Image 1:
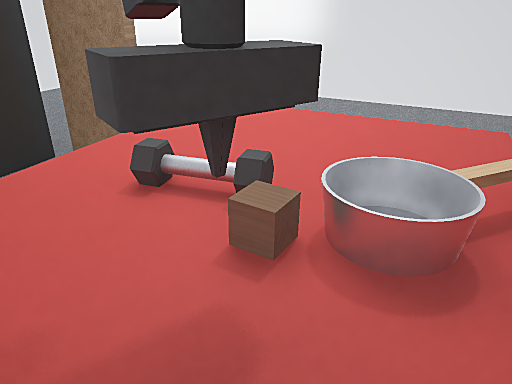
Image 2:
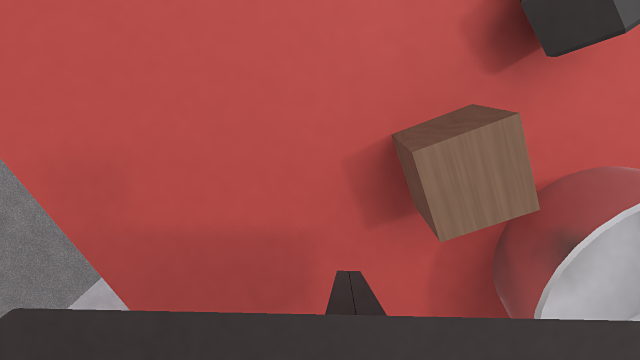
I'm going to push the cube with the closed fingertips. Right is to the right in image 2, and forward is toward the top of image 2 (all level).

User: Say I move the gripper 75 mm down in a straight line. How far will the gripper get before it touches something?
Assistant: All the way
